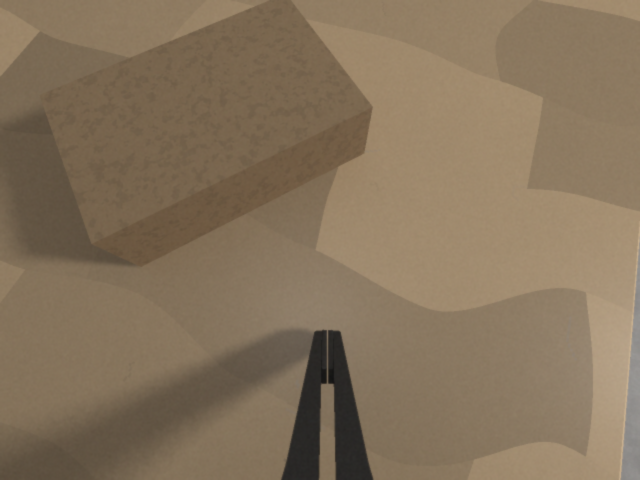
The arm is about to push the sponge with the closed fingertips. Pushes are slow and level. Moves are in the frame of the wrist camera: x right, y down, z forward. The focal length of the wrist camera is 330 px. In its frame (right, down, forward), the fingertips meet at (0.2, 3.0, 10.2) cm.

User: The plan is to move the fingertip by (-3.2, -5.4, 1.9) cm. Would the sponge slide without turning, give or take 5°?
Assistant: Yes

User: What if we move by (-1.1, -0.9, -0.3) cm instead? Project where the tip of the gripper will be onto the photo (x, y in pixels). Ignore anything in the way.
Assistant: (292, 311)

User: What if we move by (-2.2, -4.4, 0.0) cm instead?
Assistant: (256, 193)
